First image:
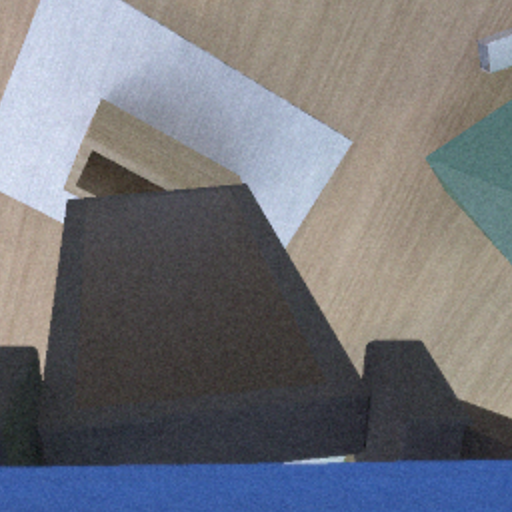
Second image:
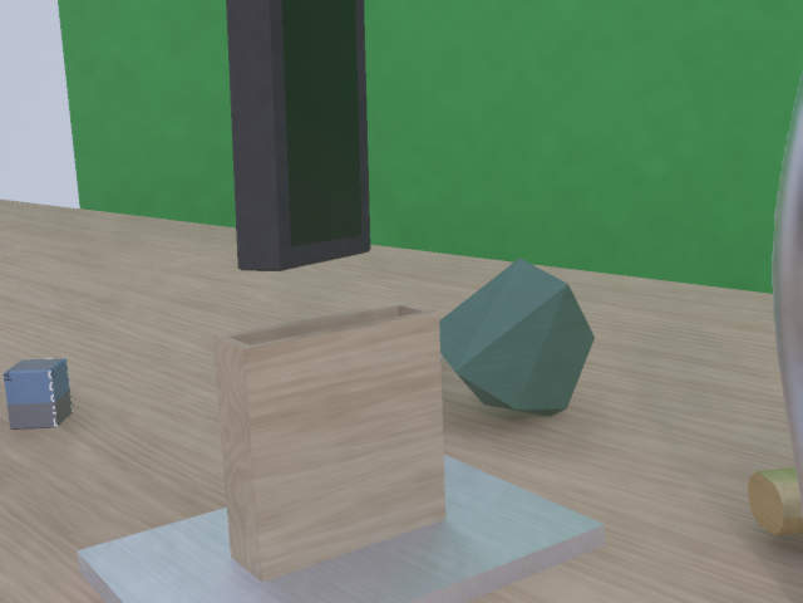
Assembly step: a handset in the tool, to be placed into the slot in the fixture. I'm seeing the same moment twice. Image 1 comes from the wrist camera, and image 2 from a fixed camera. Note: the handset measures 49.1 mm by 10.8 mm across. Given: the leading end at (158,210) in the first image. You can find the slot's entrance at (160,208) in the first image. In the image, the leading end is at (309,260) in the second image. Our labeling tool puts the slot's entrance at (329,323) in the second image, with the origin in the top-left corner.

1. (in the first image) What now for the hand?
Tilt the handset's back end 4° left, pivoting on its leading end. Twist it 32° clockwise, as seen from its back end. Shift the handset 4 mm away from the camera. Then push it straight in.
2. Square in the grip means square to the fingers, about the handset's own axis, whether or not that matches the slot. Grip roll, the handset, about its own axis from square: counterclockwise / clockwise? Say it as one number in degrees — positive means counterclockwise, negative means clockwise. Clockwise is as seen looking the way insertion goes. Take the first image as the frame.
3
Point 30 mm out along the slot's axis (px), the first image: (160,243)
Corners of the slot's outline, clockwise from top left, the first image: (92,149), (242,230), (223,262), (75,185)
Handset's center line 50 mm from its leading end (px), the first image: (172,277)
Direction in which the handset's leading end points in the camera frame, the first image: [-0.11, -0.54, 0.84]
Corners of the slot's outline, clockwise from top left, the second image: (228,336), (398,305), (424,311), (250,345)
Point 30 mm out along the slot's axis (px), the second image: (322,203)
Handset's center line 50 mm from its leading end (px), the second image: (302,53)
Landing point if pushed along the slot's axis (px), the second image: (313,322)
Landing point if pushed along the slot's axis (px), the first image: (159,193)
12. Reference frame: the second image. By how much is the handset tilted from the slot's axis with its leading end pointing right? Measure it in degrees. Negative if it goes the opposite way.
-1
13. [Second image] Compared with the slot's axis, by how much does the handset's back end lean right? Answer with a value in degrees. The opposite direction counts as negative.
1
